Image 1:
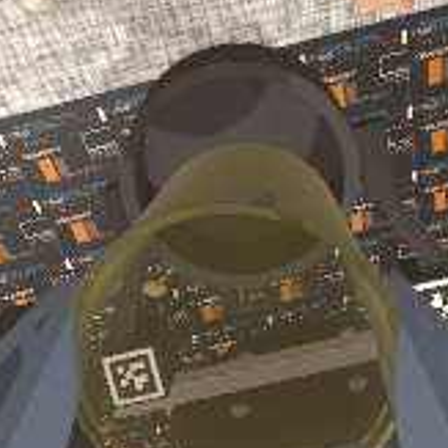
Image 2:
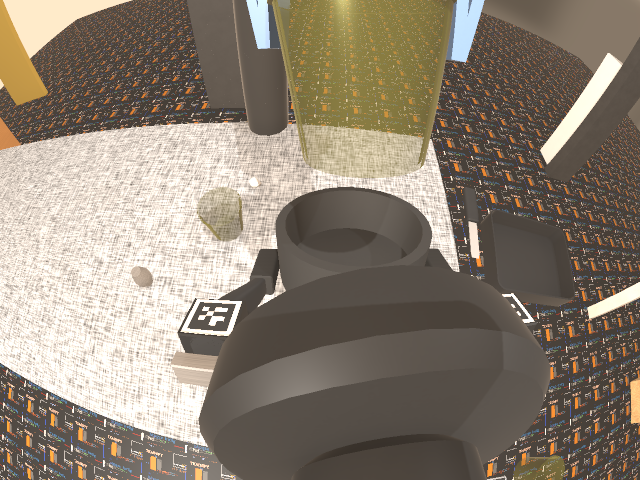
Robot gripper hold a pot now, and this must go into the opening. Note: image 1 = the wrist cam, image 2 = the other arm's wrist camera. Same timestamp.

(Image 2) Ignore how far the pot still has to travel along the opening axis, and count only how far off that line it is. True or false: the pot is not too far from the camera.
True

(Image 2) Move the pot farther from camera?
Yes

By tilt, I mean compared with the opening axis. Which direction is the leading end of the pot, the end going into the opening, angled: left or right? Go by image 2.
right

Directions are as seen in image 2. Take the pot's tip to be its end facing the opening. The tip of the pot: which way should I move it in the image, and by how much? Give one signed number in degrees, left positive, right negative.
2°
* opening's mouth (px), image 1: (239, 179)
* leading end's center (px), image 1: (247, 230)
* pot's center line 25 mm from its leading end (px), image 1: (241, 280)
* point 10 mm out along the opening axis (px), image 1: (239, 192)
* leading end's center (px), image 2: (364, 154)
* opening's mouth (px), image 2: (354, 221)
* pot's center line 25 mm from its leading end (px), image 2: (364, 85)
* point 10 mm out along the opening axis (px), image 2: (356, 199)
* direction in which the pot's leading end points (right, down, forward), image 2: [0.04, 0.81, 0.58]
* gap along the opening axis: 29.8 mm
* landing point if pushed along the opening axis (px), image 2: (358, 223)
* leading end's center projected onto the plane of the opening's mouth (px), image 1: (247, 184)
